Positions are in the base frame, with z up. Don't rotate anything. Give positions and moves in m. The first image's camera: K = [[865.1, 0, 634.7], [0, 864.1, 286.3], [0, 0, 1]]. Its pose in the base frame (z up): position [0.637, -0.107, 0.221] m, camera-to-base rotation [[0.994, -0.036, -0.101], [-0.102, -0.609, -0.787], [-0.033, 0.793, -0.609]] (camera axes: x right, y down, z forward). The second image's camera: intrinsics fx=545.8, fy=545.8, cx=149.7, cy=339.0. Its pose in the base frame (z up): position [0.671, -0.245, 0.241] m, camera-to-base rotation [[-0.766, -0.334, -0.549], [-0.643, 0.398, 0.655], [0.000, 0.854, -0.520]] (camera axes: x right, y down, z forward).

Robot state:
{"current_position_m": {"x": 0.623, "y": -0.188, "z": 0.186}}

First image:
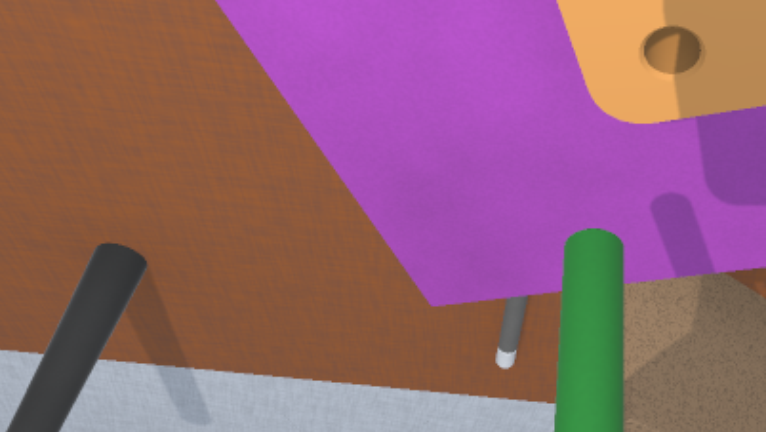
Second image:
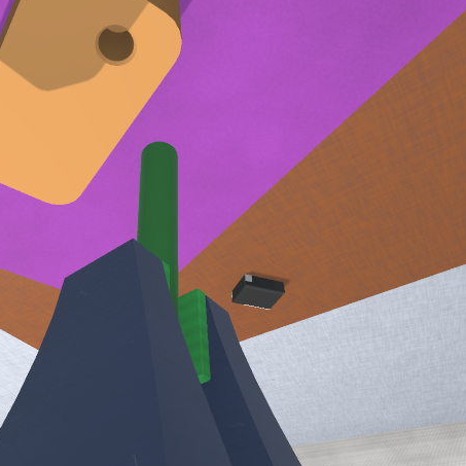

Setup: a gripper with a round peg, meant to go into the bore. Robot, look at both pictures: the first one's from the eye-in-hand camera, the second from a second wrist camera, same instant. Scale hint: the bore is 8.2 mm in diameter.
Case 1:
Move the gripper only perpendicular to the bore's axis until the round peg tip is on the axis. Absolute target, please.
{"x": 0.633, "y": -0.185, "z": 0.186}
